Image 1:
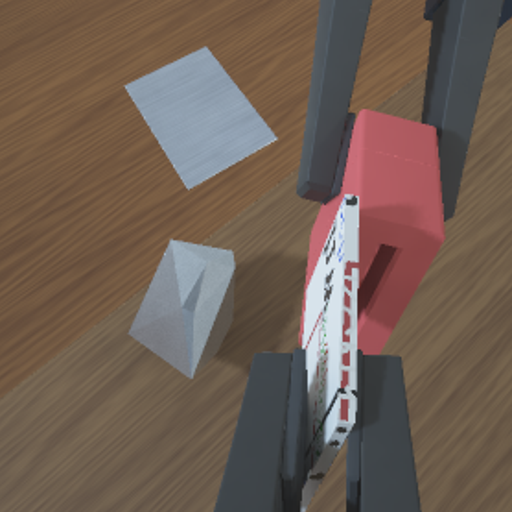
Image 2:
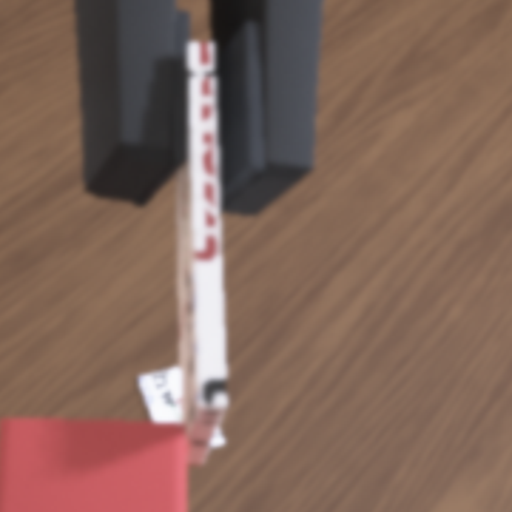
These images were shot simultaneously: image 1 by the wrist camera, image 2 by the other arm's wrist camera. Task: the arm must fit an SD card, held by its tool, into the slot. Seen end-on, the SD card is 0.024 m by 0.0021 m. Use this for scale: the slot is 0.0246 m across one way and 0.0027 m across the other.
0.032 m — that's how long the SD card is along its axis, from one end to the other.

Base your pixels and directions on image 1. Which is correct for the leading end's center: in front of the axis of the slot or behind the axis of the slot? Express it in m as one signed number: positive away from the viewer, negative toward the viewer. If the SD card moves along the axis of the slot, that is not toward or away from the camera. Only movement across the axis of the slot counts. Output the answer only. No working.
-0.0123
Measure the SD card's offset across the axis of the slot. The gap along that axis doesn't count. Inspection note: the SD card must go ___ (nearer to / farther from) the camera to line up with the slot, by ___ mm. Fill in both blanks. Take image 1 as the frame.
Farther from, 12.3 mm
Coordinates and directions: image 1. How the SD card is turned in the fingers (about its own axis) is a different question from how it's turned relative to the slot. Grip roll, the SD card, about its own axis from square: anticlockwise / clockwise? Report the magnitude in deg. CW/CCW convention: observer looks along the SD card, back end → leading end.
15.3° clockwise
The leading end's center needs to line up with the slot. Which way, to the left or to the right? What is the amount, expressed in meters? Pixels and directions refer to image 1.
0.0061 m right
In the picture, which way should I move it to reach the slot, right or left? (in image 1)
right
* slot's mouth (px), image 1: [366, 294]
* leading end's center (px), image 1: [331, 244]
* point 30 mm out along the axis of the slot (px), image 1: [360, 499]
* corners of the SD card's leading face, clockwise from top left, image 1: [345, 192], [359, 195], [319, 290], [307, 288]
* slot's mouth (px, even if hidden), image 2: [99, 461]
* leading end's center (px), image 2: [201, 439]
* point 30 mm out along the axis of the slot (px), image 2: [110, 168]
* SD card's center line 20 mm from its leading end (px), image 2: [195, 219]
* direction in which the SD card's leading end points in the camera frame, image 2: [0.00, 0.88, -0.47]
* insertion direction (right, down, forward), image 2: [-0.02, 0.89, -0.46]
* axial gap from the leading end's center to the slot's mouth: 0.0002 m
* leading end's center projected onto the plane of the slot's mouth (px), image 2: [201, 442]
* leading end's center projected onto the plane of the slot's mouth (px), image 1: [331, 243]
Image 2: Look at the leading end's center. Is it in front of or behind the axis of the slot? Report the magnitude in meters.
0.0103 m in front
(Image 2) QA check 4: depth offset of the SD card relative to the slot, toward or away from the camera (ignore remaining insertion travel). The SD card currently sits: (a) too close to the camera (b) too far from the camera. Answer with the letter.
a
